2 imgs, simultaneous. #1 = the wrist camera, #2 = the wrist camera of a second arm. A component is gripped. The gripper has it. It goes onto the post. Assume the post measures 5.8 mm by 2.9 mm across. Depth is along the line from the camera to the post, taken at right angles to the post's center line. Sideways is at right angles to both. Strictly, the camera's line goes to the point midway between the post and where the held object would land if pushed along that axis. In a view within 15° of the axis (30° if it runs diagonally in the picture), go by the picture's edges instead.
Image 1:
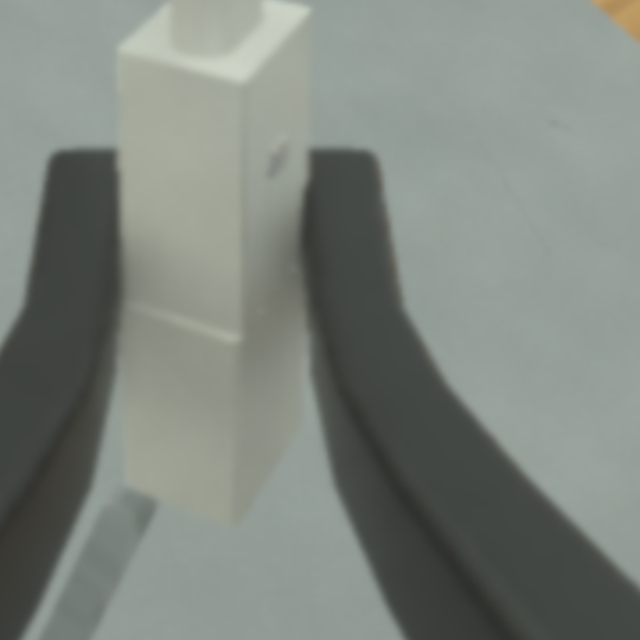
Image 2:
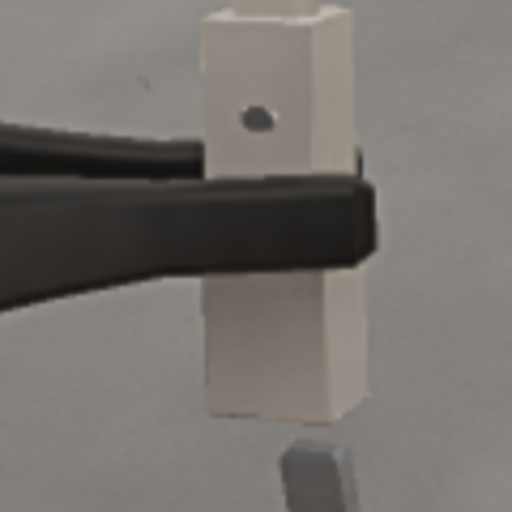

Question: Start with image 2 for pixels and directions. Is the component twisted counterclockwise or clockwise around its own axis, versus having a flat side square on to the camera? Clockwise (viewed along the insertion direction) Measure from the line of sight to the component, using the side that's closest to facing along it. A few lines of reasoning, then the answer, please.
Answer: Across its bottom, its midline runs from (226, 401) to (350, 412)
Square to the camera, that would run from (219, 409) to (356, 403)
So it's rolled about 24° clockwise
=> clockwise
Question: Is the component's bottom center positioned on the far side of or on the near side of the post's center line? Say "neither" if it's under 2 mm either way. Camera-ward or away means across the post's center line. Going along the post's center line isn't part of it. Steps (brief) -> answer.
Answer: Image 2: bottom at (287, 406), post at (313, 446)
Image 1: bottom at (216, 453), post at (140, 486)
Let g be the gap along the axis, d the offset away from image 2's camera, and s the offset to the right in image 2
s ≈ -1.6 mm
In image 2 it looks 3.7 mm out along the axis: 0.8 g + 0.6 d = 3.7
In image 1 it looks 3.8 mm across the axis (right is positive): -0.94 d - 0.34 s = 3.8
Solving: g = 7.2 mm, d = -3.5 mm
=> near side
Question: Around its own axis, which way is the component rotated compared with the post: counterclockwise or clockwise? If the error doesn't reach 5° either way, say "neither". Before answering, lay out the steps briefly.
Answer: Across its bottom, its midline runs from (226, 401) to (350, 412)
Matched to the post, that would run from (226, 401) to (350, 412)
So it's rolled about 0°
=> neither
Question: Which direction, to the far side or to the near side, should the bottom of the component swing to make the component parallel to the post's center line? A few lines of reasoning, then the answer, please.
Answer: If it were straight, the component would be seen about 54° from end-on
It's seen about 74° from end-on
Its tail end leans 74 - 54 = 20° to the far side, so its bottom points to the near side
=> far side
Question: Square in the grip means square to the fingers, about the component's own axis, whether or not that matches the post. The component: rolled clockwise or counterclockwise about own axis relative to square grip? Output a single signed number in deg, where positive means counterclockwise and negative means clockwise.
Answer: -27
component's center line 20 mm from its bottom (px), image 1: (216, 218)
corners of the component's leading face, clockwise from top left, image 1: (198, 381), (306, 420), (236, 533), (120, 488)
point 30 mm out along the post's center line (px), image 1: (282, 197)
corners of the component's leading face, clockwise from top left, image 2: (203, 415), (247, 387), (370, 397), (330, 427)
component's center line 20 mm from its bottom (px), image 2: (281, 179)
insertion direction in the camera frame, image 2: [0.13, 0.92, 0.36]
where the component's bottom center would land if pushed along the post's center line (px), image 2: (299, 473)
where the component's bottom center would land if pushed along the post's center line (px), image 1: (183, 516)
